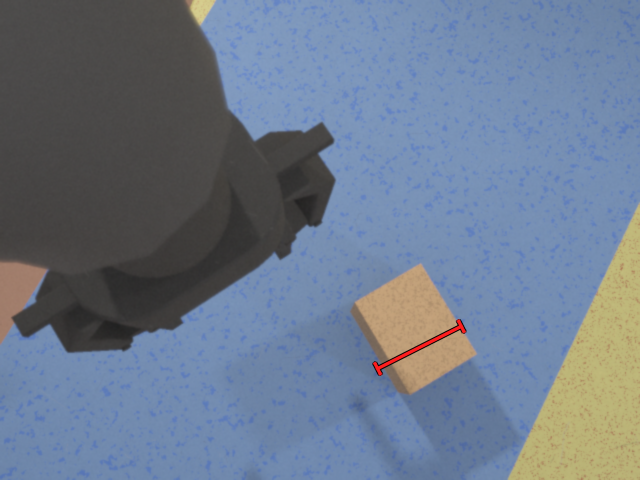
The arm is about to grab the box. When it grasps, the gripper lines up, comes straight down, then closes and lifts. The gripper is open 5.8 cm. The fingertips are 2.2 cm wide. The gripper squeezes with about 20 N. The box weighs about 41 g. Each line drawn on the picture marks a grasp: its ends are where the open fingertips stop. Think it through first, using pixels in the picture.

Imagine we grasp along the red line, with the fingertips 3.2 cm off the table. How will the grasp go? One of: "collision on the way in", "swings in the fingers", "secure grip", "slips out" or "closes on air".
Open fingertips: [377, 368] and [461, 326]
Way in: clear.
The fingers overlap it by 2.8 cm from their tips.
Width at the pads: 4.6 cm
Once gripped, the pads press on it head-on.
Weight: about 41 g
Center of mass: [408, 331], 1.1 cm horizontally from the middle of where it's gripped
The pads can hold that.
Answer: secure grip
